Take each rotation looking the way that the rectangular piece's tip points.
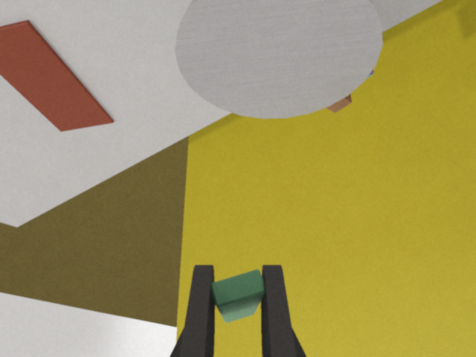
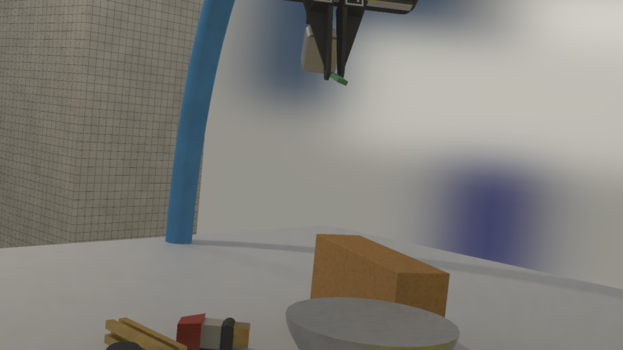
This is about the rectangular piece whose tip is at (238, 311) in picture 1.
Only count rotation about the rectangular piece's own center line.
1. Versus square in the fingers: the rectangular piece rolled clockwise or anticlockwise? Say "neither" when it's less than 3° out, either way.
anticlockwise

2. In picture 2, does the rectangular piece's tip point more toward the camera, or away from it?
toward
